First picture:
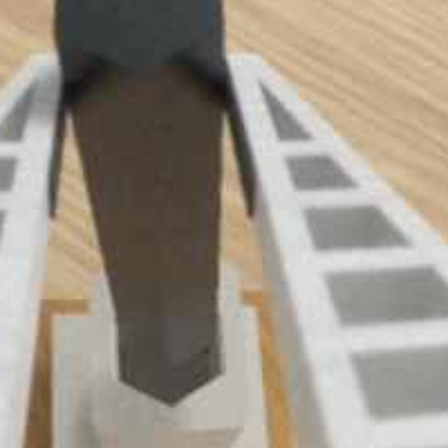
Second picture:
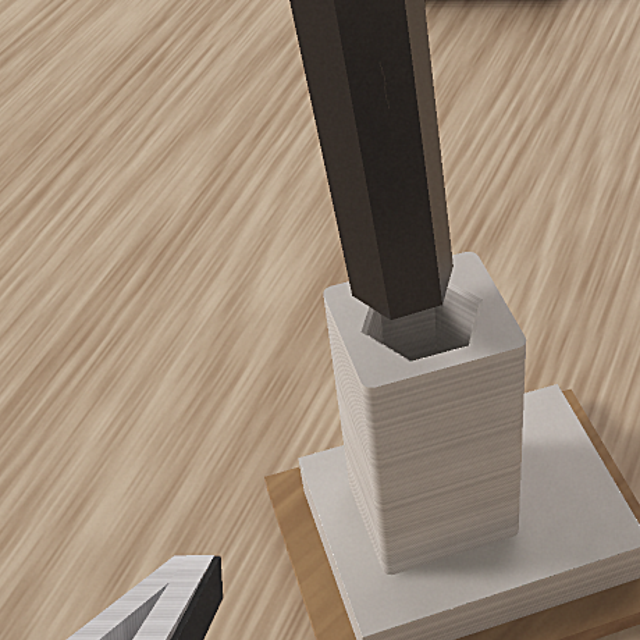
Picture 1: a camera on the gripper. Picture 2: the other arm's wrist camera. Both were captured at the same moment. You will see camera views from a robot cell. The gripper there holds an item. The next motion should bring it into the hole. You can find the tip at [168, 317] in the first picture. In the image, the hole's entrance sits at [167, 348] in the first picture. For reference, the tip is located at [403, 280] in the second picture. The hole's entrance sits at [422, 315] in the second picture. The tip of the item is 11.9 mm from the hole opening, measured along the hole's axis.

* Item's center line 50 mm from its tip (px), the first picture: [159, 217]
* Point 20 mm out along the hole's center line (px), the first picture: [169, 325]
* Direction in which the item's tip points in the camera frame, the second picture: [0.07, 0.61, 0.79]
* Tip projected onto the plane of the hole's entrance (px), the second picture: [405, 319]
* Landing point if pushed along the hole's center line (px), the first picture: [167, 331]
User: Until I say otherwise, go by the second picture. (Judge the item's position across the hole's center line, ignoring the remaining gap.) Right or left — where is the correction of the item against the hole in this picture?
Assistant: Right
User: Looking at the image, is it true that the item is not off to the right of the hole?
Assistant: Yes
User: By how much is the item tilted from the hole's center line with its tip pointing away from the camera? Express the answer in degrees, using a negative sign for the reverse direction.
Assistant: 4
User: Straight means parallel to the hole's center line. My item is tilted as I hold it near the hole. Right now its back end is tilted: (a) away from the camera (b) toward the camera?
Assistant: b
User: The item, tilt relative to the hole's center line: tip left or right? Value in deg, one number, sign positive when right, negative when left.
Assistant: 4
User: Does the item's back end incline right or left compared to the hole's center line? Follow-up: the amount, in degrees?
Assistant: Left, 4°
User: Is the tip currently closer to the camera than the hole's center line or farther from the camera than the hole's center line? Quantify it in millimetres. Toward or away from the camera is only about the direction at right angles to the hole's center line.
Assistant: Closer, 1.0 mm
